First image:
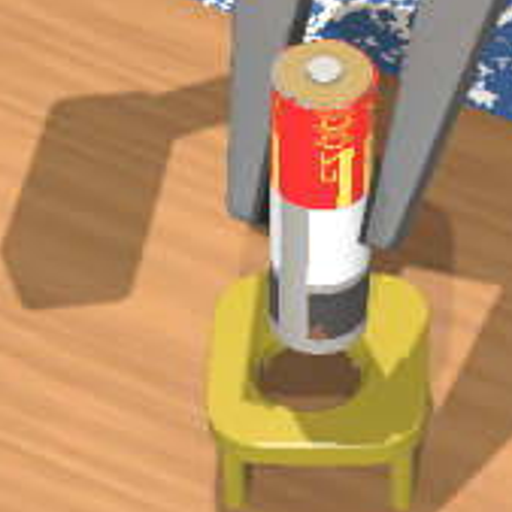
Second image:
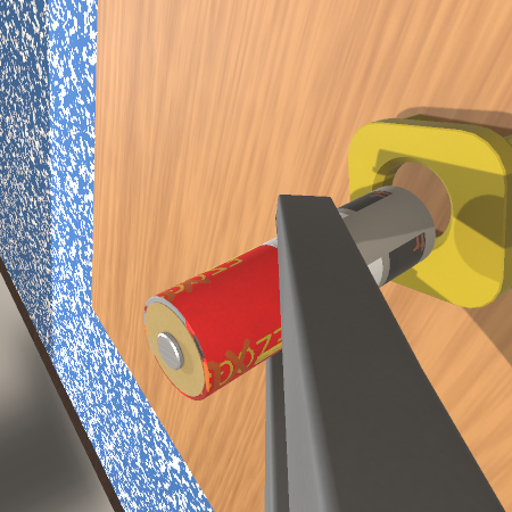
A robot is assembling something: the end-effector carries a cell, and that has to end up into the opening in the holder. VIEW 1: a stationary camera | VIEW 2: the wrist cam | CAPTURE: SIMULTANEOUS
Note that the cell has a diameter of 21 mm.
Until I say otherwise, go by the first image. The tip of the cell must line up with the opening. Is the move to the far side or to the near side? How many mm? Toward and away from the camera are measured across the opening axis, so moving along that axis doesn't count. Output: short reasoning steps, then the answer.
The first image: tip at [318, 319], opening at [309, 364]
The second image: tip at [398, 224], opening at [409, 204]
Let g be the gap along the axis, d the offset away from the first image's camera, and s the offset to the right in the first image
s ≈ 2.1 mm
In the first image it looks 9.5 mm out along the axis: 0.63 g + 0.77 d = 9.5
In the second image it looks 4.5 mm out along the axis: 0.67 g - 0.67 d + 0.32 s = 4.5
Solving: g = 9.9 mm, d = 4.2 mm
Final answer: 4.2 mm to the near side
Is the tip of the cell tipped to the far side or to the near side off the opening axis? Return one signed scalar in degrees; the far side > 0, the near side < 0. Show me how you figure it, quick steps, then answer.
If it were straight, the cell would be seen about 40° from end-on
It's seen about 44° from end-on
Its rear end leans 44 - 40 = 4° to the far side, so its tip points to the near side
Final answer: -4
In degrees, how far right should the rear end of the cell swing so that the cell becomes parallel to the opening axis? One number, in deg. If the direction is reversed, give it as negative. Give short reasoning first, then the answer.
Tip at [318, 319]
50 mm back along its center line: [322, 146]
If it were straight, that would be at [312, 158]
The difference has a component of 10.5 px right
At about 5.01 px/mm, that's 10.5 / 5.01 = 2.1 mm
Its rear end leans asin(2.1 / 50) = 2° that way, so its tip points left
Final answer: -2
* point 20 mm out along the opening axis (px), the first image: [307, 303]
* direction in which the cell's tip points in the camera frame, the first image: [-0.08, 0.73, 0.67]
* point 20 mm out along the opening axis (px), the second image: [358, 225]
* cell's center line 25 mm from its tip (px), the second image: [333, 260]
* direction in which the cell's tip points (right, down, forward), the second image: [0.78, -0.31, 0.55]
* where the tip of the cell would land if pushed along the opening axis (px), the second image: [423, 214]
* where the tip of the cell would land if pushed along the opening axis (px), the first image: [319, 348]
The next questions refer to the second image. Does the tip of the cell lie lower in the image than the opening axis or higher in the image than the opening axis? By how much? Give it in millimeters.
3.8 mm lower
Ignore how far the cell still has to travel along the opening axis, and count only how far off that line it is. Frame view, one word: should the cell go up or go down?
up
